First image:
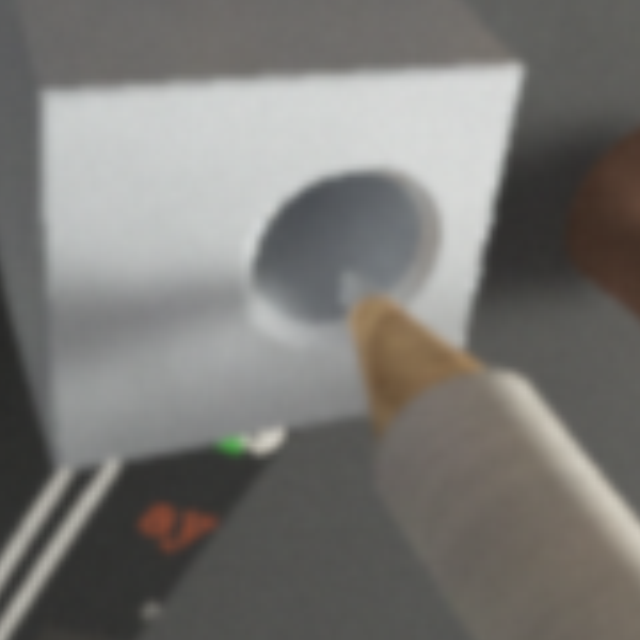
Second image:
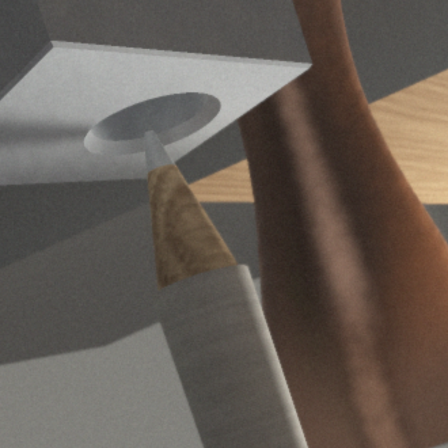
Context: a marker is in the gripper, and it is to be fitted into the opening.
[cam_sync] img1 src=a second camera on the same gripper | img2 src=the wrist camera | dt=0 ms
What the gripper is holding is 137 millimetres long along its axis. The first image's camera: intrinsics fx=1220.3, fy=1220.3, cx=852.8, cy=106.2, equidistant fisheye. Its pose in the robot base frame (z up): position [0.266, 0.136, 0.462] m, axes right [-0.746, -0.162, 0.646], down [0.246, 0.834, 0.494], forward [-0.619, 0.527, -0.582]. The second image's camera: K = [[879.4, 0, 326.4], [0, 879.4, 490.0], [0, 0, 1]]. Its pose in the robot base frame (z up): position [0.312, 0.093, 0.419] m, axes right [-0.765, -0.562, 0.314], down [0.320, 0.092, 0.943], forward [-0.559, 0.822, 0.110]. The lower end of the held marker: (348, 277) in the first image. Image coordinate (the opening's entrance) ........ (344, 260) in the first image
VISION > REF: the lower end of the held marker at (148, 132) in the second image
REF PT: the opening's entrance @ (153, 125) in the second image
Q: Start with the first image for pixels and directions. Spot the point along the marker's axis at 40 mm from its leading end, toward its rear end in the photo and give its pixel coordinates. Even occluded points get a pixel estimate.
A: (544, 566)

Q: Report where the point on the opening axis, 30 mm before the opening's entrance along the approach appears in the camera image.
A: (481, 466)

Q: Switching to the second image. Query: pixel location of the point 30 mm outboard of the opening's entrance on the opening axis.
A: (216, 310)

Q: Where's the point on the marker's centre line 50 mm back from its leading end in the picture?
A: (250, 431)

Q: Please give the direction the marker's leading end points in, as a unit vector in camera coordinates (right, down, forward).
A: [-0.31, -0.94, -0.11]

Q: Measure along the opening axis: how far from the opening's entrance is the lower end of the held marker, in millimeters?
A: 0.2 mm

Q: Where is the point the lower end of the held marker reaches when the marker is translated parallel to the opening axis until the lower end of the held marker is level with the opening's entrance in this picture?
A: (148, 131)

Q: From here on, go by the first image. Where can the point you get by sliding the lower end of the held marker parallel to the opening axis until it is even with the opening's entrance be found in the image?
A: (347, 276)

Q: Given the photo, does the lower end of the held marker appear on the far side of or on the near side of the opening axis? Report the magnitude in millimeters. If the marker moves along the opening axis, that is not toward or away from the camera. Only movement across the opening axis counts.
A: Far side, 2.2 mm

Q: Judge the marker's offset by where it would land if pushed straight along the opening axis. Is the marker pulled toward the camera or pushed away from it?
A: pushed

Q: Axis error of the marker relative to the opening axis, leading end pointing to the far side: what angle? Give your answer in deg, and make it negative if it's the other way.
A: 0
